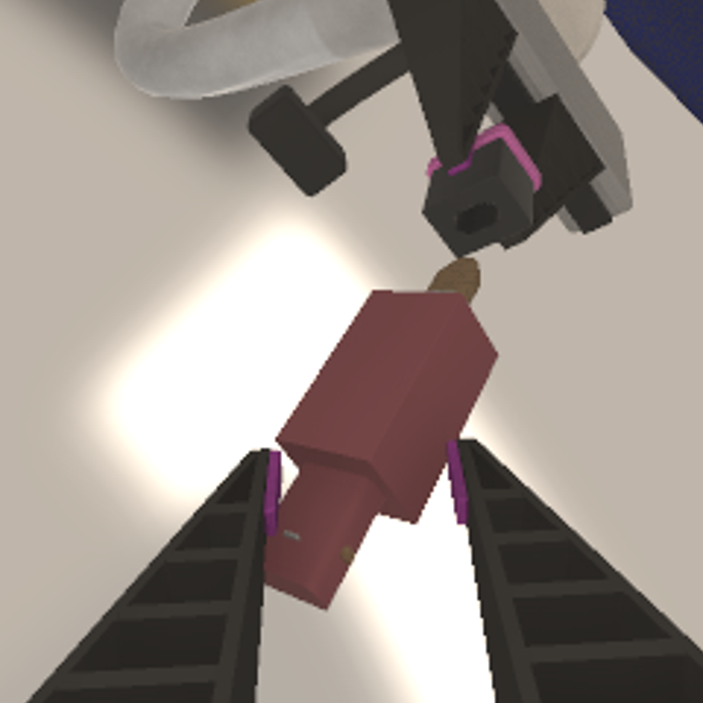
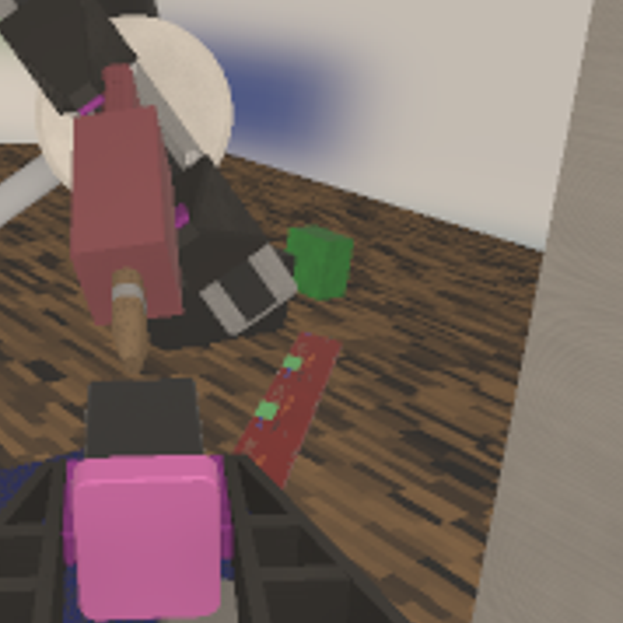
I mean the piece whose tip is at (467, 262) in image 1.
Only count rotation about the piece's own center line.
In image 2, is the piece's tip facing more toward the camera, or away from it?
toward

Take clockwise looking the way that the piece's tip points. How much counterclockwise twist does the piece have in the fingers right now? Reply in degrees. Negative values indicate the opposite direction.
+31

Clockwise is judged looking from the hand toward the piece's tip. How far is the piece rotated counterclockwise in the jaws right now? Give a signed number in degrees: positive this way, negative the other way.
+31

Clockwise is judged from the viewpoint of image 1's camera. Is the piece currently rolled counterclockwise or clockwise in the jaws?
counterclockwise

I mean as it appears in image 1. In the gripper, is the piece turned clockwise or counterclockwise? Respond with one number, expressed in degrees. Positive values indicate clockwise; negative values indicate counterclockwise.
-31
